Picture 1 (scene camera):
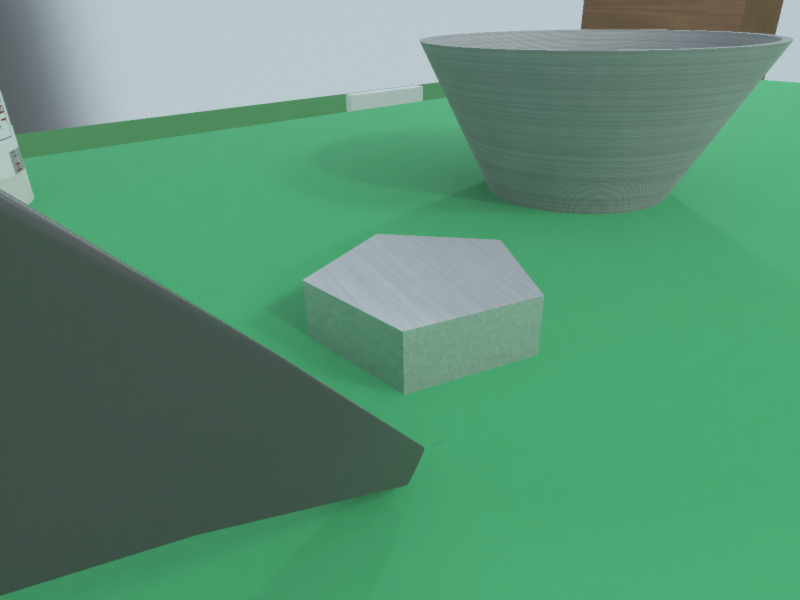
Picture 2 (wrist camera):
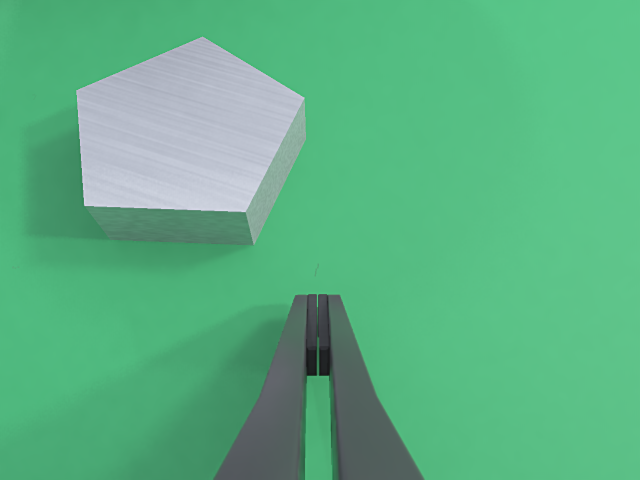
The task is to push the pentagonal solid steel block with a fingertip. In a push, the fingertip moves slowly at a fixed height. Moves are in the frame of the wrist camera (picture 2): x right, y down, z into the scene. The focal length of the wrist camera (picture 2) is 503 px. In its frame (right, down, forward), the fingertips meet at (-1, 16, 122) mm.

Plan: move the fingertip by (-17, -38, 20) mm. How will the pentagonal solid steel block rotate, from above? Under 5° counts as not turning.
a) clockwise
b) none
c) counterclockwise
c
